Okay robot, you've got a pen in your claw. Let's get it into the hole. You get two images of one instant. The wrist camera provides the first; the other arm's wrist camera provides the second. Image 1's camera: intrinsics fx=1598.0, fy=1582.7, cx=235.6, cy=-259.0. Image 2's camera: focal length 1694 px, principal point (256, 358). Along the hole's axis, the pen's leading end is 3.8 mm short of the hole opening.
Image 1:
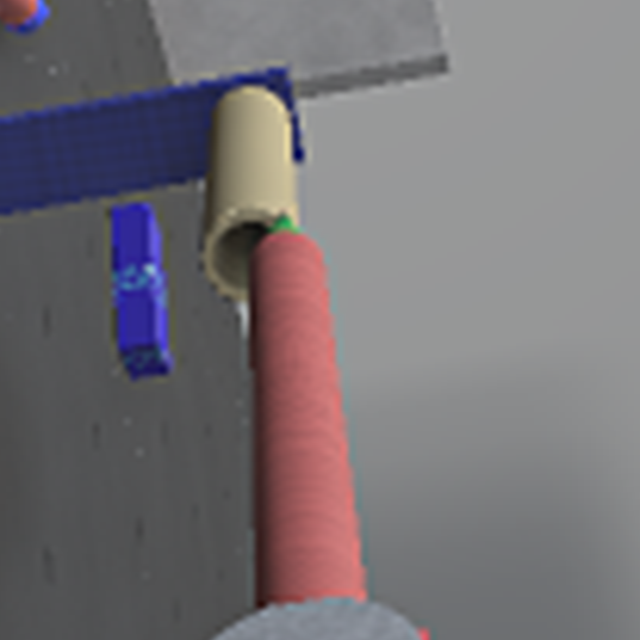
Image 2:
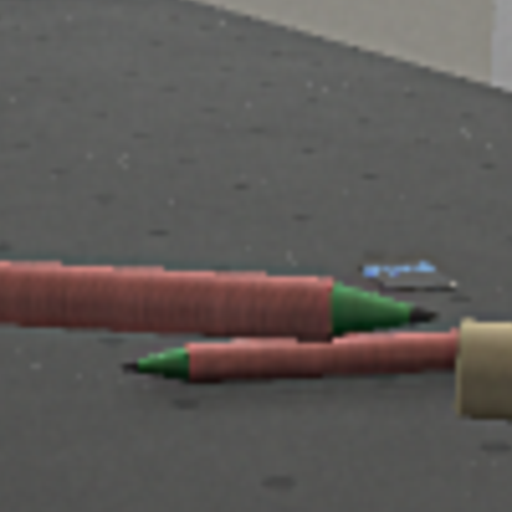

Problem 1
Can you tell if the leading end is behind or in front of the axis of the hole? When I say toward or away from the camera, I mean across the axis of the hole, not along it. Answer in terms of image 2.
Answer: behind
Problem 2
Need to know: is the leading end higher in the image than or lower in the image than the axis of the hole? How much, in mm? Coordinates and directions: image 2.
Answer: higher, 7.3 mm
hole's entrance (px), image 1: (250, 256)
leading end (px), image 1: (282, 215)
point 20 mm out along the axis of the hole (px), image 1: (250, 322)
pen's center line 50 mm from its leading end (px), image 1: (297, 418)
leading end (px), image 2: (437, 316)
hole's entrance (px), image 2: (458, 368)
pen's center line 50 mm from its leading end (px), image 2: (101, 298)
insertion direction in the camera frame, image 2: [0.98, 0.07, -0.17]
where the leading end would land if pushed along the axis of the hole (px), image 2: (463, 318)
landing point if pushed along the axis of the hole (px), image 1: (282, 204)
